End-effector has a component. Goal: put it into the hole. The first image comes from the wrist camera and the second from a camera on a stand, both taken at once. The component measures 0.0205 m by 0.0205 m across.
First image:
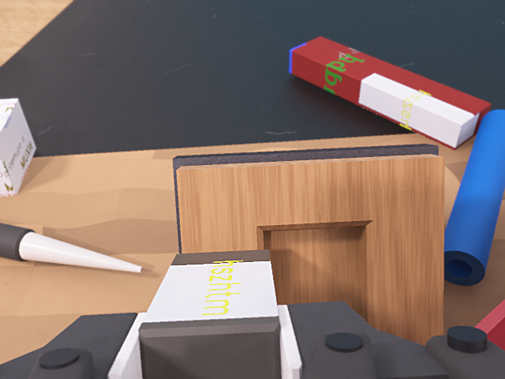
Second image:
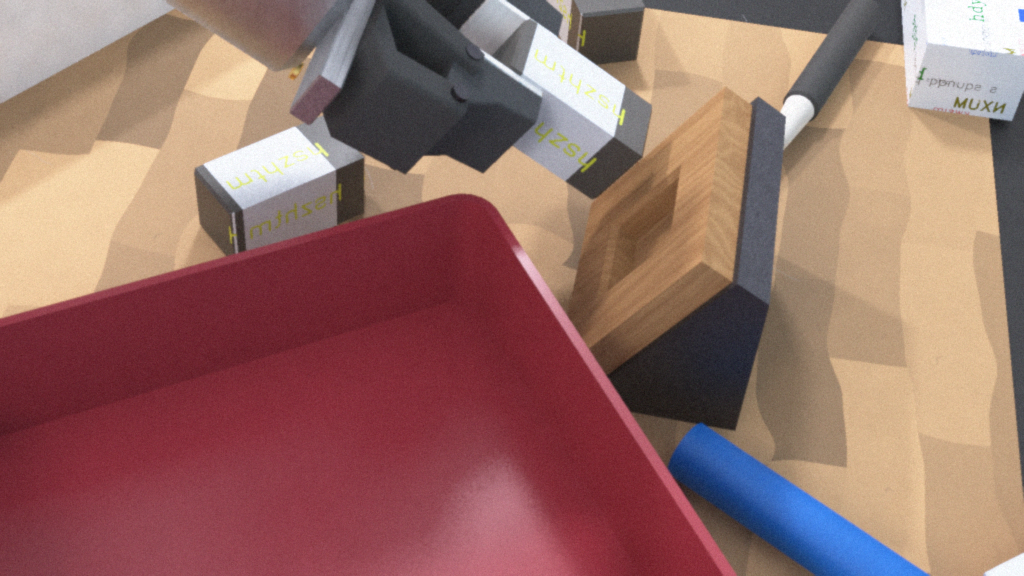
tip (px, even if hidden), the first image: x=225, y=294
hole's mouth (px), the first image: x=317, y=280
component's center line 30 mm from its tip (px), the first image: x=217, y=357
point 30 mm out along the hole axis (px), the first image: x=340, y=332
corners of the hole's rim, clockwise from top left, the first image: x=263, y=232, x=367, y=226, x=369, y=326, x=267, y=331
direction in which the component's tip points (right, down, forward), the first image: [-0.01, -0.15, 0.99]
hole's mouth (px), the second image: x=639, y=232
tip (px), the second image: x=624, y=154
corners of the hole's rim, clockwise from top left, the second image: x=614, y=224, x=676, y=171, x=665, y=240, x=601, y=292
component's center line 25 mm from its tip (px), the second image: x=547, y=101
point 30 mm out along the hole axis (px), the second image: x=543, y=168
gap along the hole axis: 0.0088 m
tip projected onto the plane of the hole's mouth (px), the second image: x=651, y=172
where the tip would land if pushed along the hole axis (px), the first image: x=226, y=281
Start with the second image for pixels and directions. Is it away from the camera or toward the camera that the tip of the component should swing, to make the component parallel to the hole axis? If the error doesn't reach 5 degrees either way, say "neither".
neither
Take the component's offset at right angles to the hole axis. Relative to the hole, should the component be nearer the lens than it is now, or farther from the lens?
Nearer
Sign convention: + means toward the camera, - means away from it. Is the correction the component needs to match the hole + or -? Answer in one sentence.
The correction is +.
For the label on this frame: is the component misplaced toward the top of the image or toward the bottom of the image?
Top
